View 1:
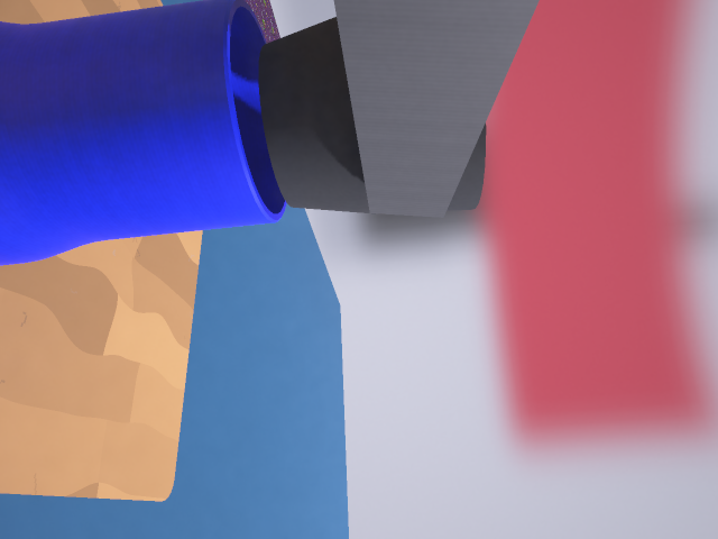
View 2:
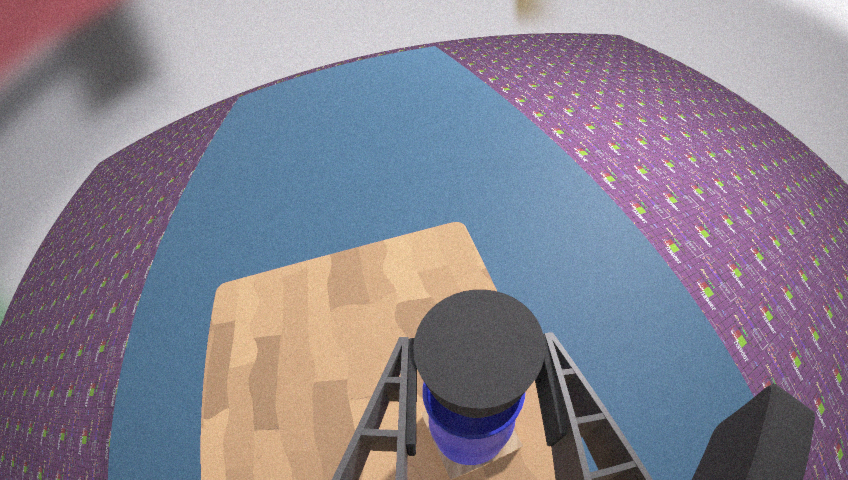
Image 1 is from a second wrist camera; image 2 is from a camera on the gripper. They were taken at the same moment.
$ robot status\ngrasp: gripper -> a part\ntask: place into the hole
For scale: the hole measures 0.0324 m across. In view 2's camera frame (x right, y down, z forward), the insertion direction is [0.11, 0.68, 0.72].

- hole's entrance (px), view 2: (474, 389)
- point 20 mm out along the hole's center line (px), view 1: (384, 102)
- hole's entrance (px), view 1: (264, 116)
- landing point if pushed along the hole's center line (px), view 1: (266, 131)
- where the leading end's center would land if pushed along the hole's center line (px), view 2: (477, 383)
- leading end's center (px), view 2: (477, 380)
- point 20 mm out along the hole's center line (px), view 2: (475, 368)
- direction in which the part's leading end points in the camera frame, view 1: [-0.99, 0.11, 0.08]
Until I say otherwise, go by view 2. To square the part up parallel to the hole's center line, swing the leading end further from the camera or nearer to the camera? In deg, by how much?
nearer, 1 degree
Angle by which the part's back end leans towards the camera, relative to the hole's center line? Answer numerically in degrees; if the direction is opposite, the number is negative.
1
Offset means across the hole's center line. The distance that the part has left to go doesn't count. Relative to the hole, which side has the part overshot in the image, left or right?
Right
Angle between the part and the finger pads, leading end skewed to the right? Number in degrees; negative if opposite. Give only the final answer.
7
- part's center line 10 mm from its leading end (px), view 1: (341, 121)
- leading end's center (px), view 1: (282, 129)
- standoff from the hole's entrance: 2.7 mm
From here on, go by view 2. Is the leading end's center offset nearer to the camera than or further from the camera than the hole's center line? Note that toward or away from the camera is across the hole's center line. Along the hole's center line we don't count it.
further
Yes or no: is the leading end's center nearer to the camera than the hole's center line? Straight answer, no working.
no
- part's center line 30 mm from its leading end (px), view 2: (479, 344)
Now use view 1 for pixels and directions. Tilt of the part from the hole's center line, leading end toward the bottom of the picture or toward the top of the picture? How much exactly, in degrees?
down, 1 degree
